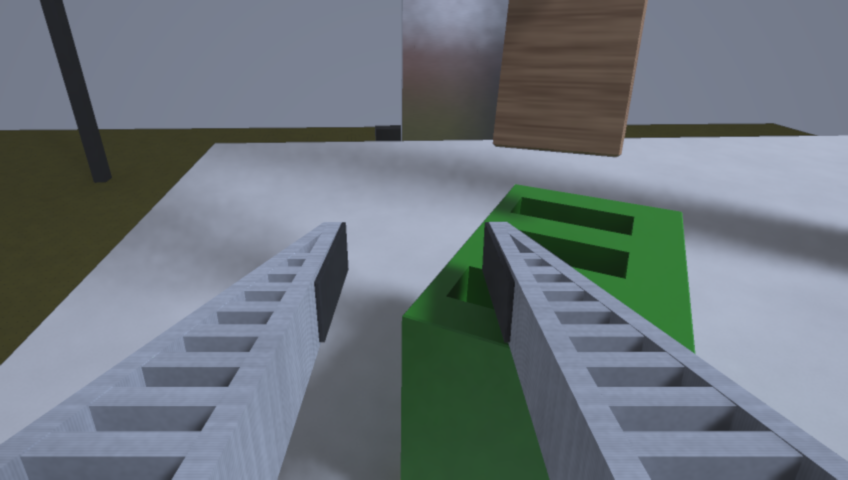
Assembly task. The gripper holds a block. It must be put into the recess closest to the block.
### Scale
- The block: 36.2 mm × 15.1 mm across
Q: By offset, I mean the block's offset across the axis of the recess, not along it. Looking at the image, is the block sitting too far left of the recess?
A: Yes
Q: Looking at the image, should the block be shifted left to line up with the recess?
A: No
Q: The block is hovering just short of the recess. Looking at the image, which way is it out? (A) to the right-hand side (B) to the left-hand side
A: B
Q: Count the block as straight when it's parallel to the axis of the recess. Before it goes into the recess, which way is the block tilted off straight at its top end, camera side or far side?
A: Far side
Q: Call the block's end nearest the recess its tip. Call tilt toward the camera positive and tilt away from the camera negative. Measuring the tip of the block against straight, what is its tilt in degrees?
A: +14°
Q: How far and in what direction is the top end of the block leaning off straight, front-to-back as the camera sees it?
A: 14° away from the camera
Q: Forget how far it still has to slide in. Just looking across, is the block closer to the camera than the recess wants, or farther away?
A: closer
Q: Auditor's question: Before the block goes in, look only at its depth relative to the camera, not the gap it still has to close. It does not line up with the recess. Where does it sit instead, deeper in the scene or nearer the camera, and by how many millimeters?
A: Nearer the camera, 2.8 mm
